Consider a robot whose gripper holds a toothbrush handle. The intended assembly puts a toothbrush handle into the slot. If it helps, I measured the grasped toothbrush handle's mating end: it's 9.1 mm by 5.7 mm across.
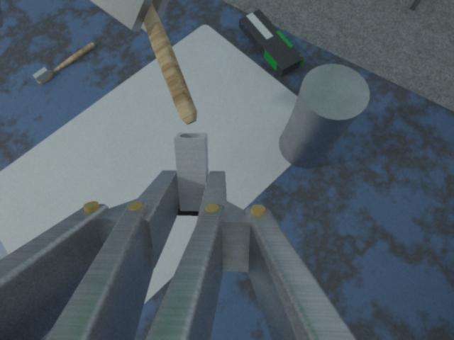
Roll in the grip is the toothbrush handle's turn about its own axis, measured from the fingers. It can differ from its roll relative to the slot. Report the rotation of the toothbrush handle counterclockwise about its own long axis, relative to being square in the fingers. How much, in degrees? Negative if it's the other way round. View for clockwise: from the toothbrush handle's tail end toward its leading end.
-7
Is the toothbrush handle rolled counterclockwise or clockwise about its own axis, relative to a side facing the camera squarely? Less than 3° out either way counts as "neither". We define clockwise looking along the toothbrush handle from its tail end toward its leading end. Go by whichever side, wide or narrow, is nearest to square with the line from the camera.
clockwise
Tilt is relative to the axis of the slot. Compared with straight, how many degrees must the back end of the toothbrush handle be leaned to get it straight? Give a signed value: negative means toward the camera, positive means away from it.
-22°
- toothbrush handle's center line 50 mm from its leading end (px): (152, 21)
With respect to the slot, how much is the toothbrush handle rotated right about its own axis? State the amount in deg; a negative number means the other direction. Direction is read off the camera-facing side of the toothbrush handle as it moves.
-18
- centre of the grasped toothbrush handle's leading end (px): (191, 122)
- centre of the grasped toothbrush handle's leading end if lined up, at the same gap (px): (190, 128)
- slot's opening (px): (191, 135)
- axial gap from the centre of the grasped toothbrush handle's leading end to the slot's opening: 3.1 mm
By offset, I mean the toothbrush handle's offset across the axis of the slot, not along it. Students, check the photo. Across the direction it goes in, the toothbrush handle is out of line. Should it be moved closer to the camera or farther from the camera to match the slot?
Closer
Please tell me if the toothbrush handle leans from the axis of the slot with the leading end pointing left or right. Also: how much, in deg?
right, 18°
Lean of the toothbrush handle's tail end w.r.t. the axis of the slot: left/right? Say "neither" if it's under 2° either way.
left
